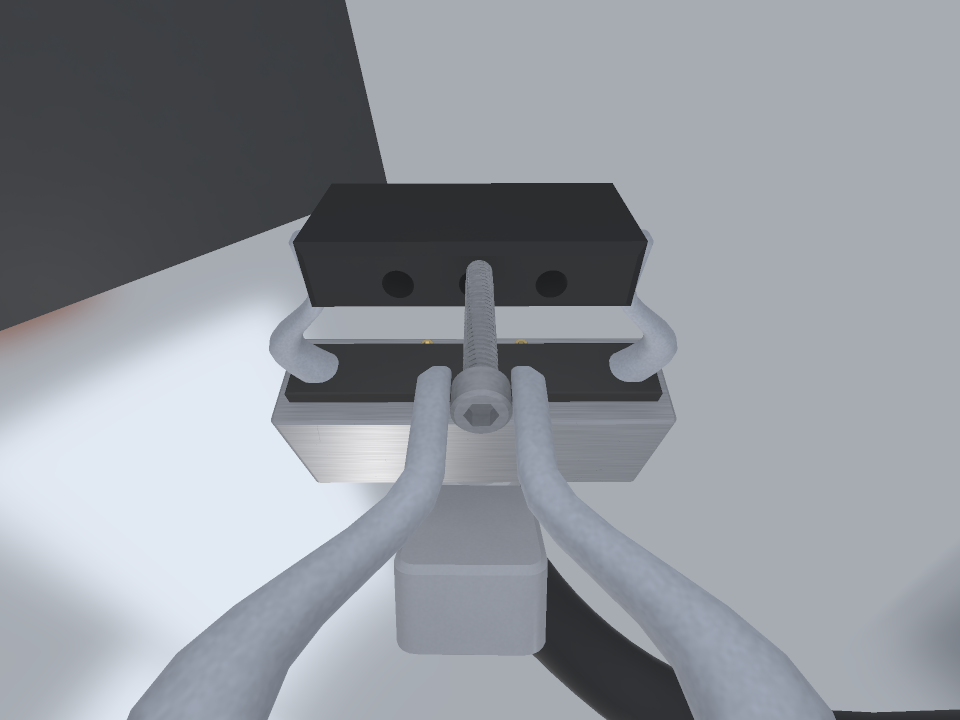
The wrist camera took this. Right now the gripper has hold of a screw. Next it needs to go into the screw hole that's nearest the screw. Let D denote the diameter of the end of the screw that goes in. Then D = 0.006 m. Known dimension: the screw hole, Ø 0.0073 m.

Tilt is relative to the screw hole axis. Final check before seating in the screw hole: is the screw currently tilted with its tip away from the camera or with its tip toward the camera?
It is tilted with its tip 2° away from the camera.
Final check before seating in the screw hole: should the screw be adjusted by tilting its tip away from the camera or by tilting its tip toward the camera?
It should be adjusted by tilting its tip 2° toward the camera.
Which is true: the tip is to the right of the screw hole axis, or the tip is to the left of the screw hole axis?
right
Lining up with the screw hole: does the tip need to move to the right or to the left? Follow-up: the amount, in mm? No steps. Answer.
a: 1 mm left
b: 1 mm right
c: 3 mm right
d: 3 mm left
a
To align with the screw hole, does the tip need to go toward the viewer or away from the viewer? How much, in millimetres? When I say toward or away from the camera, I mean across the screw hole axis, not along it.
4 mm away
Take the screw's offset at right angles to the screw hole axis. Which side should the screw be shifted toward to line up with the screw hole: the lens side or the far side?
the far side
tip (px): [479, 271]
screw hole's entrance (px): [474, 284]
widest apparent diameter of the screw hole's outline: 32 px
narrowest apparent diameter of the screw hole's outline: 27 px
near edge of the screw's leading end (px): [479, 259]
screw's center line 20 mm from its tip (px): [479, 321]
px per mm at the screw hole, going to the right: 4.4
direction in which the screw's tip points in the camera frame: [-0.01, -0.63, 0.78]
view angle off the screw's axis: 28 degrees
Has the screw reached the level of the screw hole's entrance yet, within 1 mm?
yes
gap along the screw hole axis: 0 mm
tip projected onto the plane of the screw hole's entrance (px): [479, 270]
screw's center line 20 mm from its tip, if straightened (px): [479, 325]
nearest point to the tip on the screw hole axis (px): [474, 285]
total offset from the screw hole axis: 4 mm
